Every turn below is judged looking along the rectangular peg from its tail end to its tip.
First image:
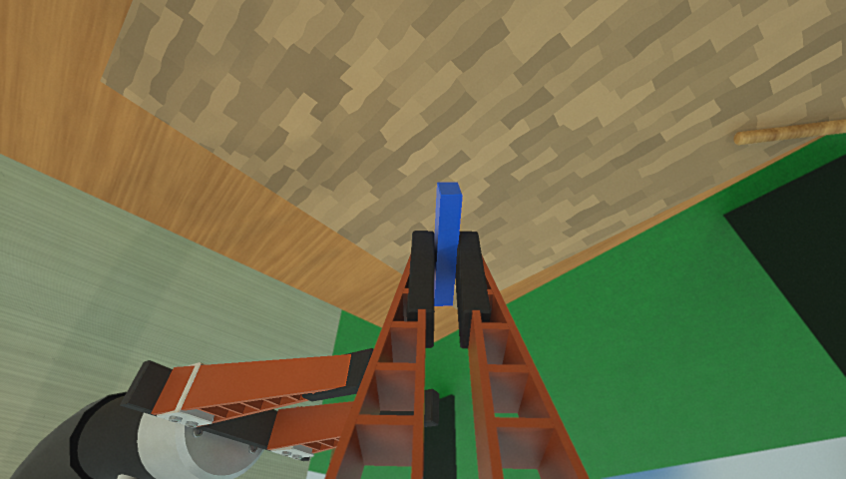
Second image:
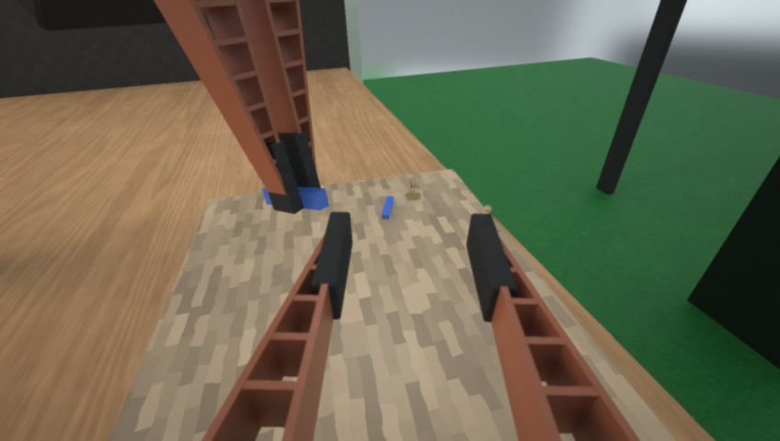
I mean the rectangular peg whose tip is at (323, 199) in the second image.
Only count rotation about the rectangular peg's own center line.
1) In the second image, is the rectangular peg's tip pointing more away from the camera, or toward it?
Toward
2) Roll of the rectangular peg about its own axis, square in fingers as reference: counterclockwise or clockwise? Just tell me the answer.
Counterclockwise
